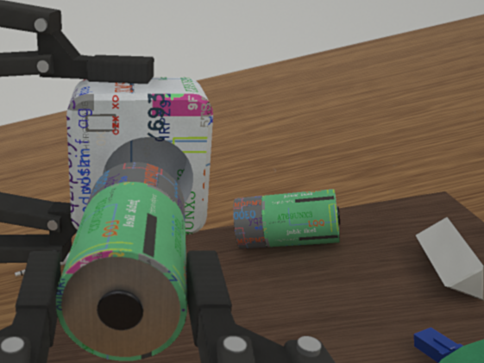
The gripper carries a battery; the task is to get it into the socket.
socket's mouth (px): (147, 180)
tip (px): (136, 206)
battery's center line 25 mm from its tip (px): (131, 240)
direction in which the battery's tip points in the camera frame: [0.09, -0.40, 0.91]
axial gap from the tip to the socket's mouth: 15.2 mm
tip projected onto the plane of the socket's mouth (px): (135, 189)
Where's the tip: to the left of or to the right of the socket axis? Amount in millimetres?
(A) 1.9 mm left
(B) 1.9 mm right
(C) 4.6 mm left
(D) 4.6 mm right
C
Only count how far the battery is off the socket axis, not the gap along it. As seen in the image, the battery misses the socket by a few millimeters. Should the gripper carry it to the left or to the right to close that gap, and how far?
To the right, 4.6 mm
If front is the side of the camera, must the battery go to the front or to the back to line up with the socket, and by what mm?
To the front, 3.1 mm.
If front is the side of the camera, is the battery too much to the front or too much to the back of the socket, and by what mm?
Too much to the back, 3.1 mm.
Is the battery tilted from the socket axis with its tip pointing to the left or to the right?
right
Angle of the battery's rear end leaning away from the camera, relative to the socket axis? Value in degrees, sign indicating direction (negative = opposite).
-1
